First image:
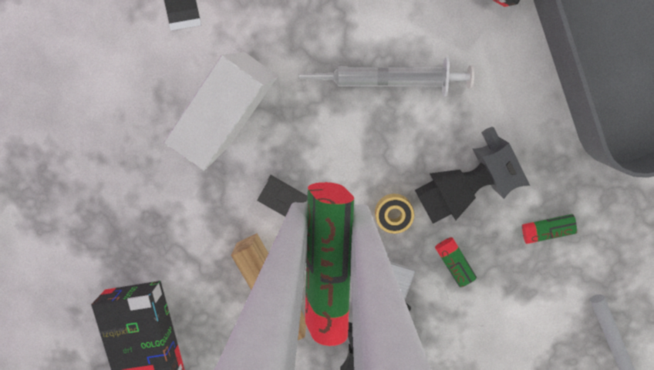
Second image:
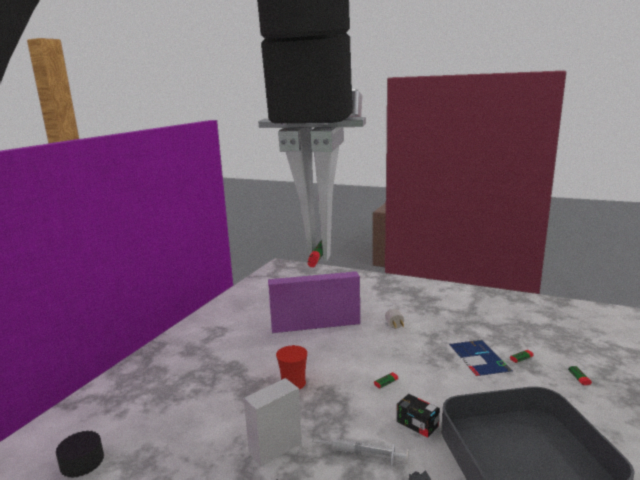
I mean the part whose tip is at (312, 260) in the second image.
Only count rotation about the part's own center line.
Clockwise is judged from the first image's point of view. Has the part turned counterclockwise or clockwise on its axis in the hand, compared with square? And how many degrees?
Counterclockwise, 18°

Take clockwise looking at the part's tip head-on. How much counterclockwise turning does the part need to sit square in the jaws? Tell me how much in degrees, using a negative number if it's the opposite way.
18
